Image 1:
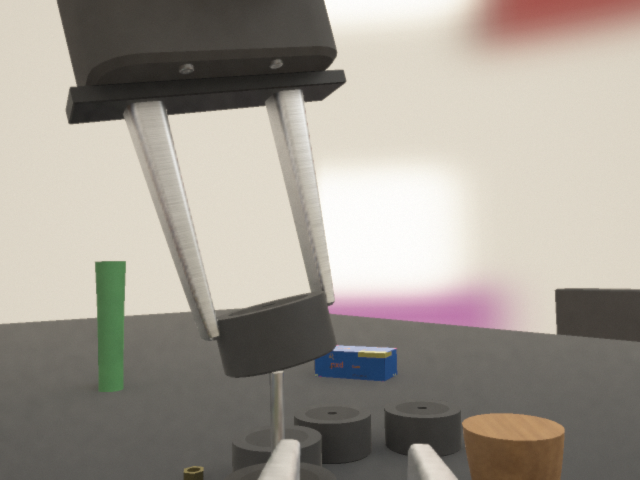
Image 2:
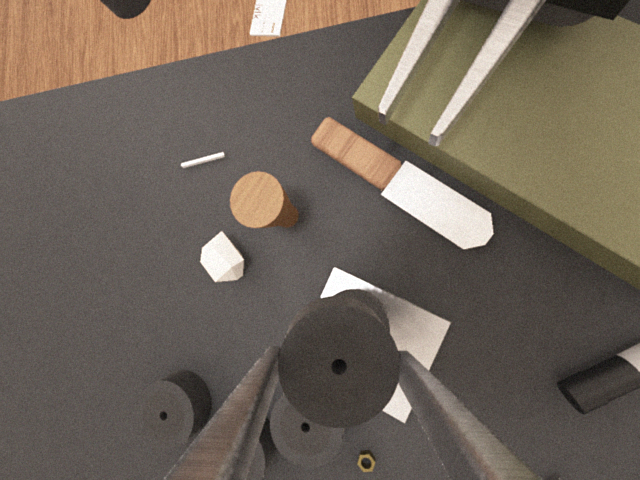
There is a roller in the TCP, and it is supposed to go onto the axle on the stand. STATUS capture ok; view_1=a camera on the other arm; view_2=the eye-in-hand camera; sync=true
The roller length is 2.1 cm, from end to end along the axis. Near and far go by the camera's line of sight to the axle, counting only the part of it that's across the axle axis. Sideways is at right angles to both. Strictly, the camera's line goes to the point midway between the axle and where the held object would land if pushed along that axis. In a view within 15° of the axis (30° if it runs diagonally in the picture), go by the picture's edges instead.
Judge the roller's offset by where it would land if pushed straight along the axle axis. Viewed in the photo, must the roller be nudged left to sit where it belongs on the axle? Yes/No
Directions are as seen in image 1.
Yes
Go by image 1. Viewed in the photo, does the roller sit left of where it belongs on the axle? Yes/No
No
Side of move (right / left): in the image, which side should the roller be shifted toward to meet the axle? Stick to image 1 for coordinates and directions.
Left
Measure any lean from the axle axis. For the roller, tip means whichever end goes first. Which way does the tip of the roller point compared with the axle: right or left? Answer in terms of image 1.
Right
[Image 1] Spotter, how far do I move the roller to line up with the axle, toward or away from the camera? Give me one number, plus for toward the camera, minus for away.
-1.1 mm
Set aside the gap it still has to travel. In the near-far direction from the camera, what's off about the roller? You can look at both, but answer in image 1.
It's too near the camera.
